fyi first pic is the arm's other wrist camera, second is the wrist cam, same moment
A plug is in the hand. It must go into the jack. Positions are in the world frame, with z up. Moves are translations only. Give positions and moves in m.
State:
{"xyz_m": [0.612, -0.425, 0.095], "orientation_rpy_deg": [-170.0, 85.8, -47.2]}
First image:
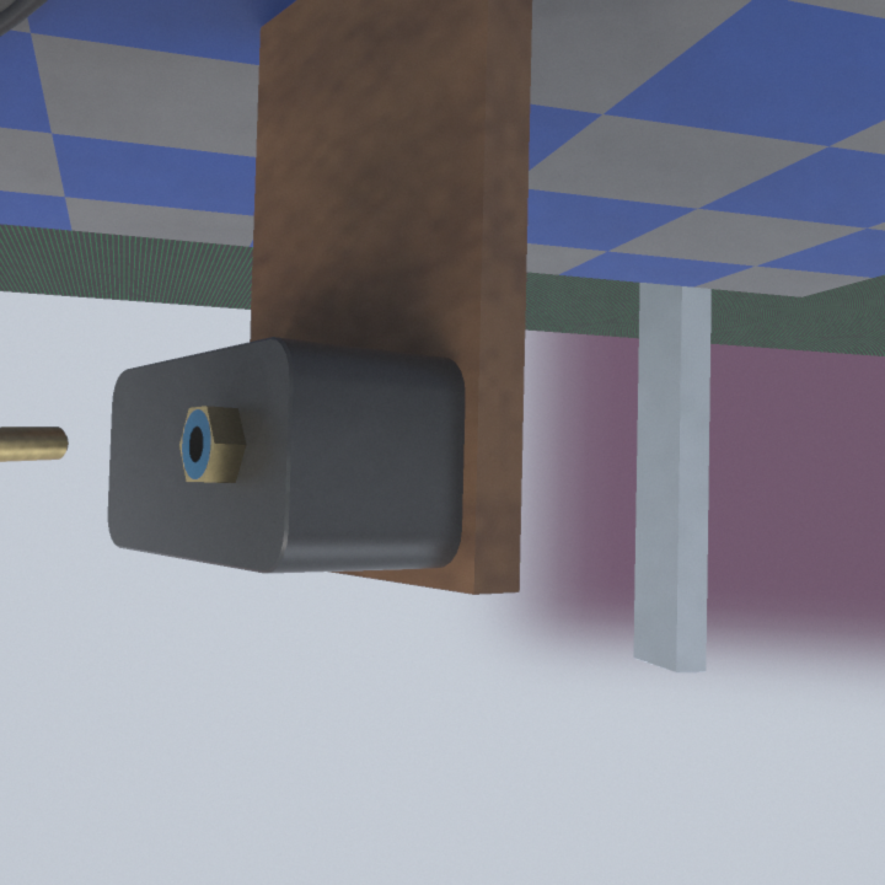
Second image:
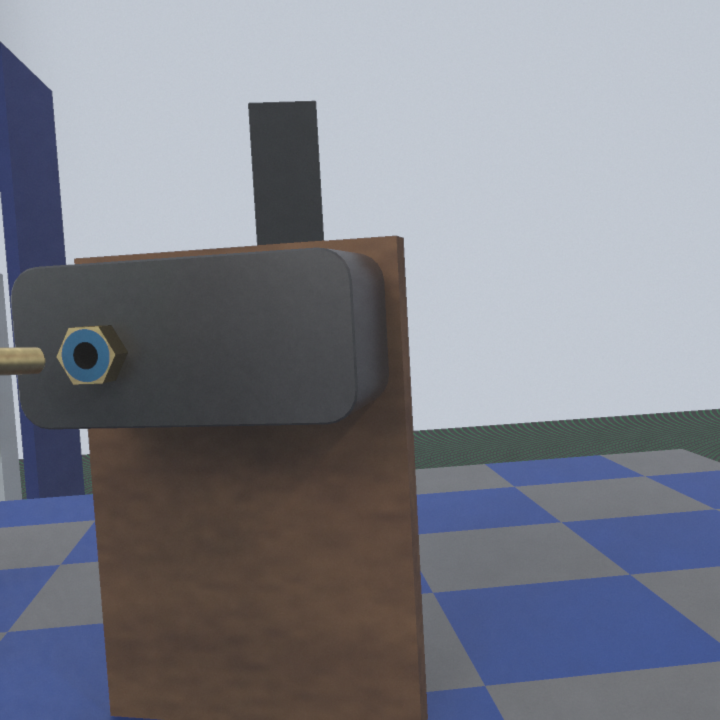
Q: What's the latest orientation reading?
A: [-170.0, 85.8, -47.2]
